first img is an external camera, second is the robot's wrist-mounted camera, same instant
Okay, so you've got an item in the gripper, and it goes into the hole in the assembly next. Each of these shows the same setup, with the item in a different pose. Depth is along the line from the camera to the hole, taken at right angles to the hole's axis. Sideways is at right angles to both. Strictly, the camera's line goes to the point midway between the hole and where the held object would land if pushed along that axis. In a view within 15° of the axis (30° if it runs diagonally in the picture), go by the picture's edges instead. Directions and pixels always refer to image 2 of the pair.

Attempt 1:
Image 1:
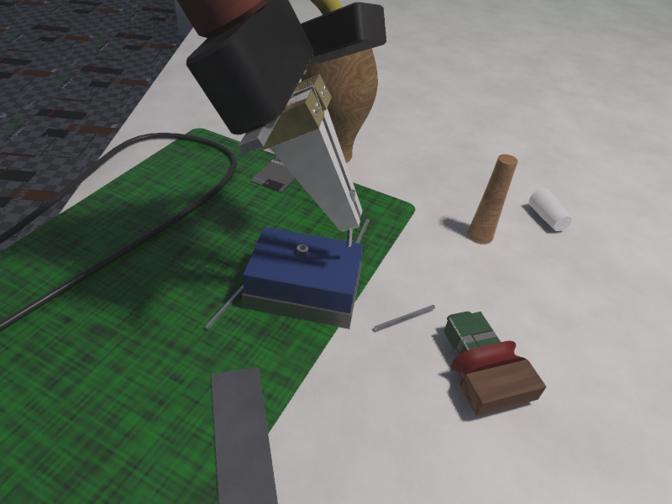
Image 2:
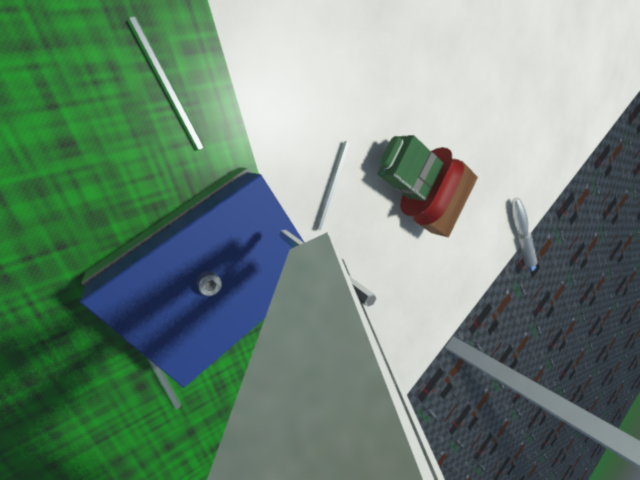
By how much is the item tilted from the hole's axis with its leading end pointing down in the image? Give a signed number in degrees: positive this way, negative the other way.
-8
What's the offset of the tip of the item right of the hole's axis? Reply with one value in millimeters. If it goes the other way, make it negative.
28.4
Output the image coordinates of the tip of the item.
(283, 234)
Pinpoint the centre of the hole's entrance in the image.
(210, 285)

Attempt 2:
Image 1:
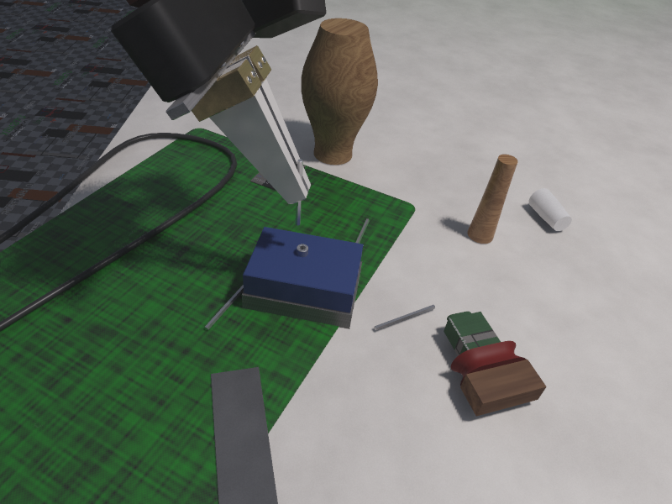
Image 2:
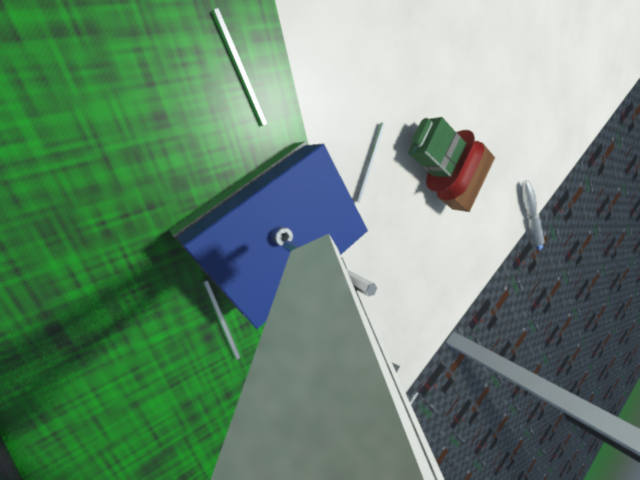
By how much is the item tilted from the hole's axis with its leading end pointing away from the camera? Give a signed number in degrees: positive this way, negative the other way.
0
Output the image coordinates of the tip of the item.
(286, 244)
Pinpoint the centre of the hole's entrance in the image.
(284, 237)

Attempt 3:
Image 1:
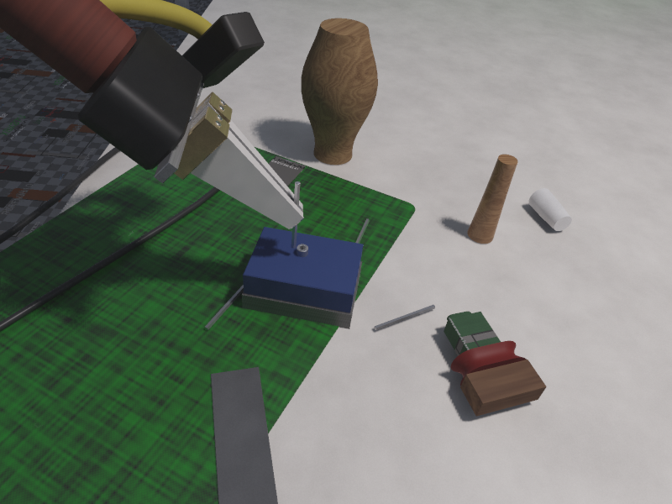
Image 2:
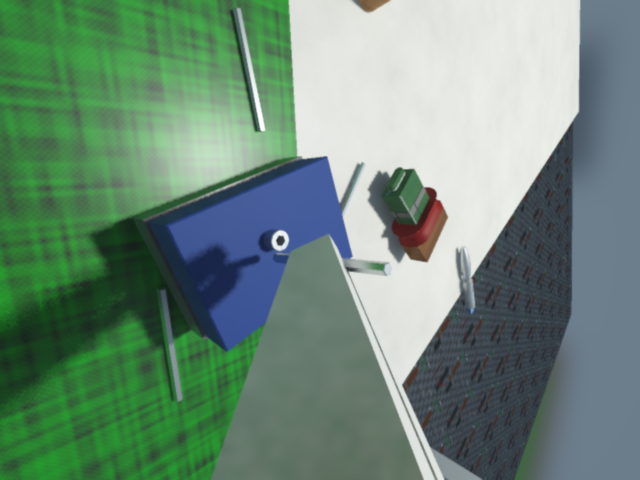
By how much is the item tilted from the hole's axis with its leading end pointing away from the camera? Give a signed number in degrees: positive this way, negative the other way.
3
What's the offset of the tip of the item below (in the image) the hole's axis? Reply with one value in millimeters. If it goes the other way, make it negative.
7.2
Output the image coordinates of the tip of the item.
(276, 257)
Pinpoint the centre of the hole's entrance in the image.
(280, 240)

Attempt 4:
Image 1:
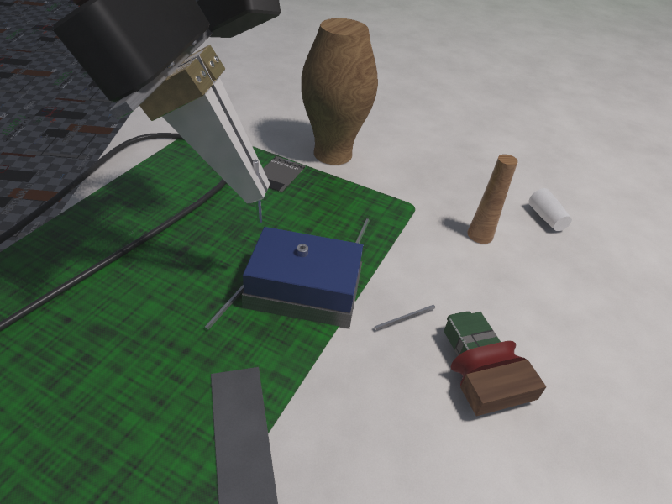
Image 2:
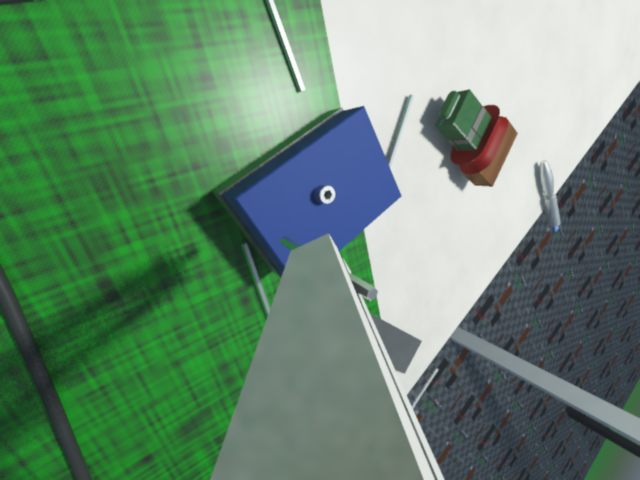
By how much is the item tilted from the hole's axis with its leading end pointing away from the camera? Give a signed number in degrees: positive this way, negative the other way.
-2
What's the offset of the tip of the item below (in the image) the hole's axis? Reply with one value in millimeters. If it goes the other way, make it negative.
24.8
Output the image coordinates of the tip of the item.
(284, 240)
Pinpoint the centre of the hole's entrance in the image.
(327, 194)

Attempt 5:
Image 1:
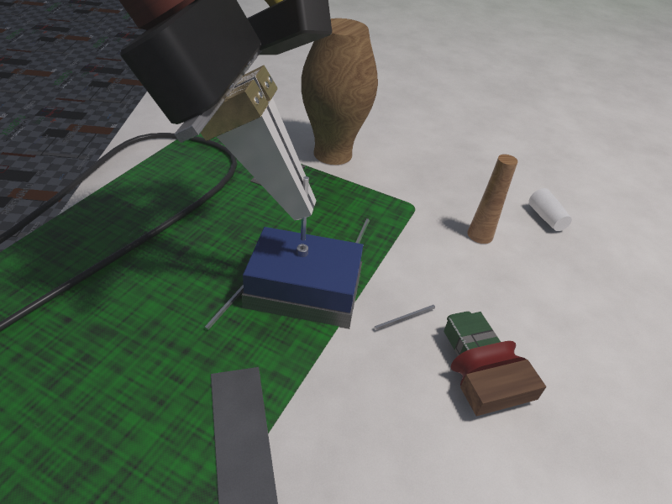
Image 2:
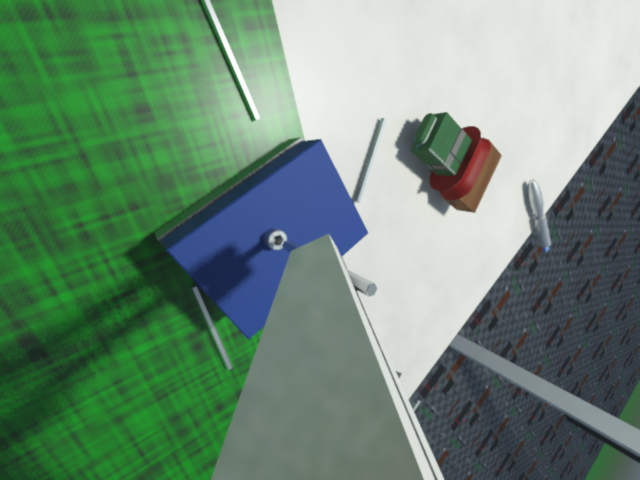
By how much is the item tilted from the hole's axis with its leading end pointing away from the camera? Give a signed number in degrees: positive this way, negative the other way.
0
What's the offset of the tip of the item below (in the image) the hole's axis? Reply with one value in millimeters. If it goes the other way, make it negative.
0.0
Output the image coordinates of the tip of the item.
(286, 244)
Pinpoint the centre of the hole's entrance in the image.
(278, 240)

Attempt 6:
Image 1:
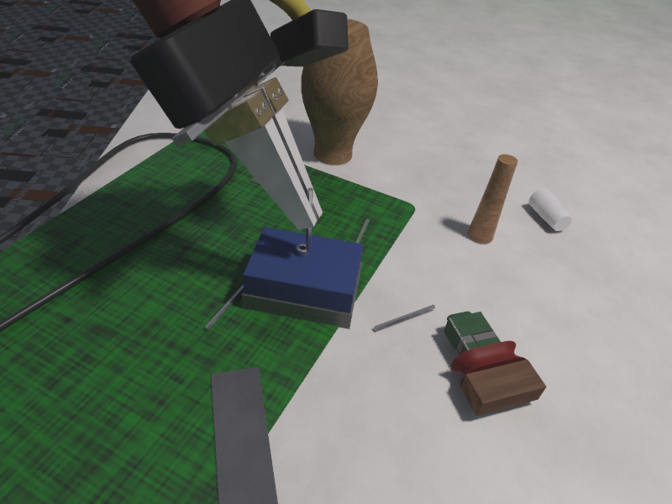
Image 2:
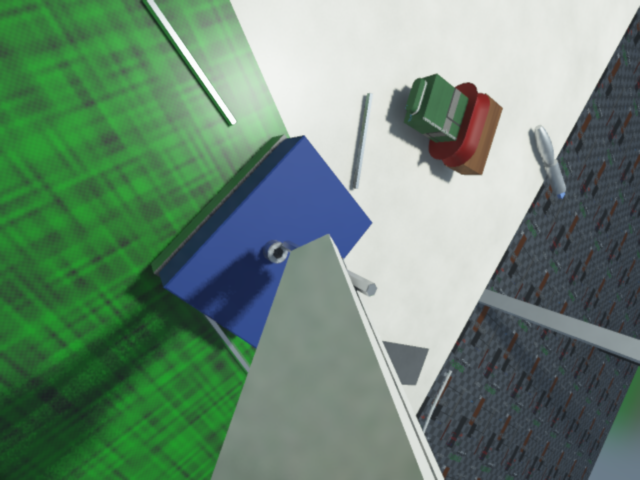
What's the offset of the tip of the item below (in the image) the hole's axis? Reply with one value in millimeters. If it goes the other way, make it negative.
-4.5
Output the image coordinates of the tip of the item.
(286, 244)
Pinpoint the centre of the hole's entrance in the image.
(278, 253)
